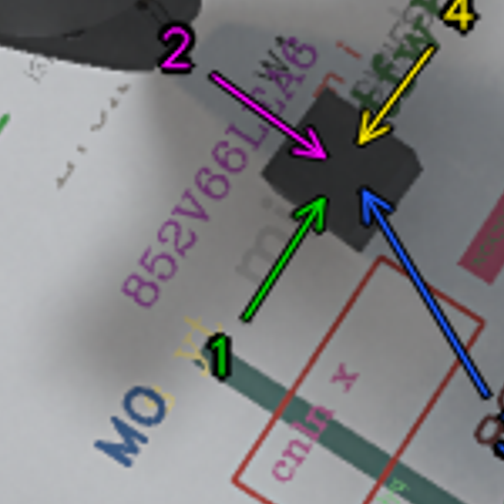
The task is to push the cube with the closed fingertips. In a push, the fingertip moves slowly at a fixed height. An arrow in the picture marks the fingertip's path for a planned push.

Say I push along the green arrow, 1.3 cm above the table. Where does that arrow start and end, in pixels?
From (245, 318) to (322, 199)

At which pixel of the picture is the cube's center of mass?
(343, 171)

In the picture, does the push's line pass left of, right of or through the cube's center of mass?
Through it

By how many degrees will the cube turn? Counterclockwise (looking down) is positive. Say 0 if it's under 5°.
0
